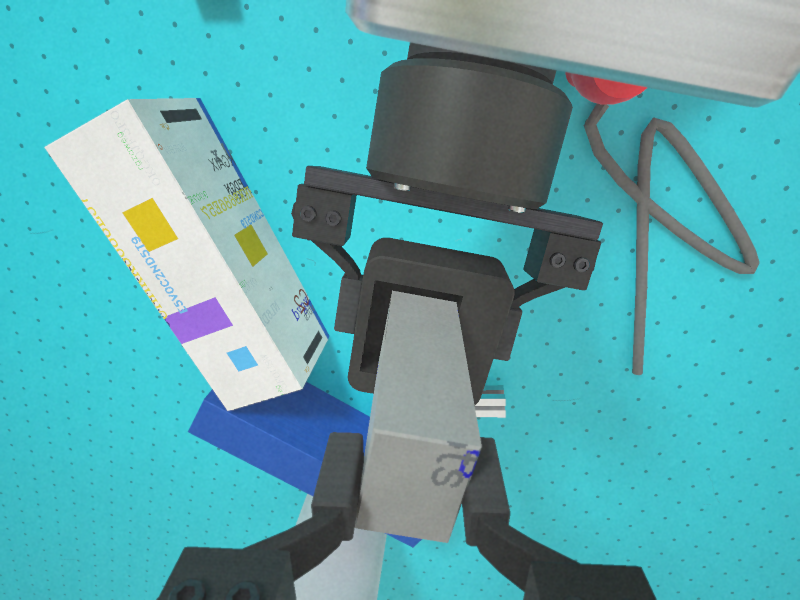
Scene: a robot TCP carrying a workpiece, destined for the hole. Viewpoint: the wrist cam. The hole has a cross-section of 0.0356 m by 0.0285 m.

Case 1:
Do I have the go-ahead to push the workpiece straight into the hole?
Yes. It's lined up and straight, so slide it straight in.
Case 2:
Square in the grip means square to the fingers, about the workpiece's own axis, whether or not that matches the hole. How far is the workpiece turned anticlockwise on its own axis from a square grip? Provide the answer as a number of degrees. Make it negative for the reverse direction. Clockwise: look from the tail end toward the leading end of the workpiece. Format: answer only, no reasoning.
-9.9
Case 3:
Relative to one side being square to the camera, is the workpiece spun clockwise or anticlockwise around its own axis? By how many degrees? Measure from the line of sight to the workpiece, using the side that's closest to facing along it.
10.4° clockwise
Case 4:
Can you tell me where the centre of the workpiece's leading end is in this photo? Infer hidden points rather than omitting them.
(415, 333)
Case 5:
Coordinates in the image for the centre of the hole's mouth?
(408, 335)
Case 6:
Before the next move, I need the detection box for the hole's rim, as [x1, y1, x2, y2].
[359, 280, 463, 385]
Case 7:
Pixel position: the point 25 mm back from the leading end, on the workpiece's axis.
(415, 377)
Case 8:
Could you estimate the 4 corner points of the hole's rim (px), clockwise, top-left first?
(374, 280), (463, 296), (439, 385), (359, 371)
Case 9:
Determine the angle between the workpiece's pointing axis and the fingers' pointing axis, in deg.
0.0
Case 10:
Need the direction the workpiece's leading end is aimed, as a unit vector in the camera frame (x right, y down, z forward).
[0.04, -0.43, 0.90]
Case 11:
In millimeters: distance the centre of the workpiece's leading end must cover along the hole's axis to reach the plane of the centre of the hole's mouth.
1.6 mm
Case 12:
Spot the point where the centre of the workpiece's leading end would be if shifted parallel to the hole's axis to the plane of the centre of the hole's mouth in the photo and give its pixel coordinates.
(415, 330)
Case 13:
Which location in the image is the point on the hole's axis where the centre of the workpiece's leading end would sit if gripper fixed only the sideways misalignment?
(408, 338)
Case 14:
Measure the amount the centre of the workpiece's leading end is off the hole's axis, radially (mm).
3.0
